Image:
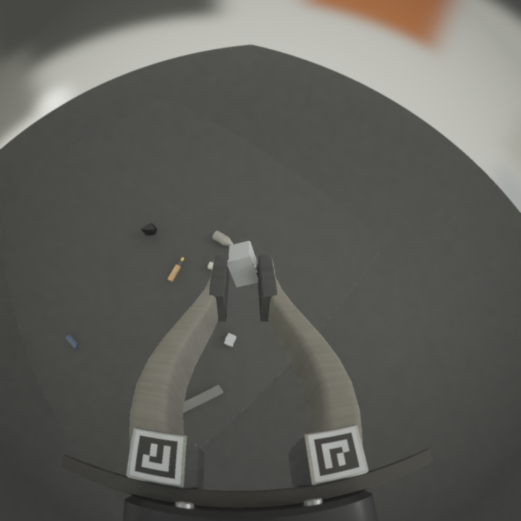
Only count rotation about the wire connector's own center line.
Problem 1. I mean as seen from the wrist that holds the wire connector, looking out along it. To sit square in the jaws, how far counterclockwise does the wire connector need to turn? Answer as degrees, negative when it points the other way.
-16.8

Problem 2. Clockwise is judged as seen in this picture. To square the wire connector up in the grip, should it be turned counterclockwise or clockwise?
clockwise

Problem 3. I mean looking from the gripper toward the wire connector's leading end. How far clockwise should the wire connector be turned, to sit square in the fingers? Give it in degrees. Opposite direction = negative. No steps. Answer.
16.8
